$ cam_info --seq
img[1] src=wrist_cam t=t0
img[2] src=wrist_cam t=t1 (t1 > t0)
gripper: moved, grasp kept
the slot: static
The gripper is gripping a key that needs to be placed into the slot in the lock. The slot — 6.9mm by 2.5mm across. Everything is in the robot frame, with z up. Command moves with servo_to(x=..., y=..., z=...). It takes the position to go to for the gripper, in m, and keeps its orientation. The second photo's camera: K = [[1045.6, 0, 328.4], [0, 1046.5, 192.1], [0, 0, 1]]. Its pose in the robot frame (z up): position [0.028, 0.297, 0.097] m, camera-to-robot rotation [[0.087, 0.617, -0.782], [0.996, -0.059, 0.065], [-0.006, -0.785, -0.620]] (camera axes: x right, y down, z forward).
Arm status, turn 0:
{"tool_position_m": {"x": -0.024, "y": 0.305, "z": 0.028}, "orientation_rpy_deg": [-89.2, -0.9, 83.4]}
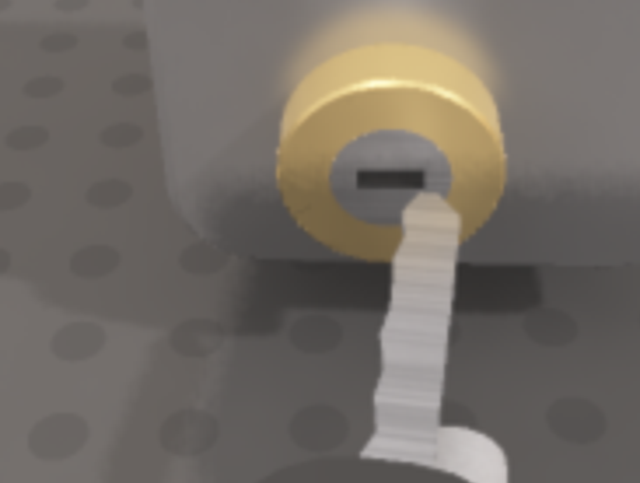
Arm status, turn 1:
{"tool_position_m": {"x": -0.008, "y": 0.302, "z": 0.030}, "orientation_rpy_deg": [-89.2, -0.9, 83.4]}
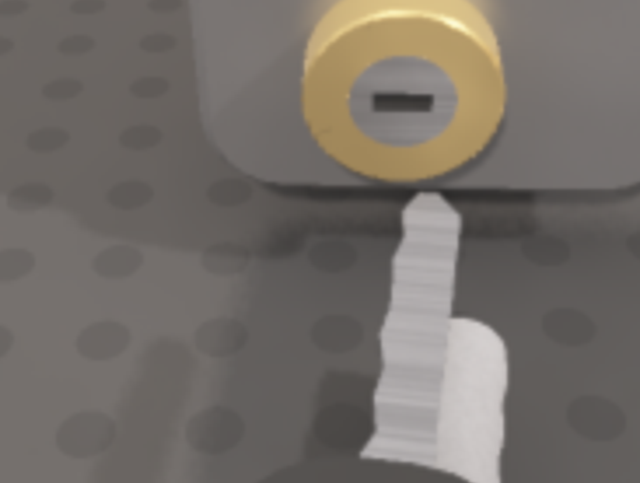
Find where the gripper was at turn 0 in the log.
{"x": -0.024, "y": 0.305, "z": 0.028}

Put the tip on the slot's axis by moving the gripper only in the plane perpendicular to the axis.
servo_to(x=-0.008, y=0.300, z=0.029)
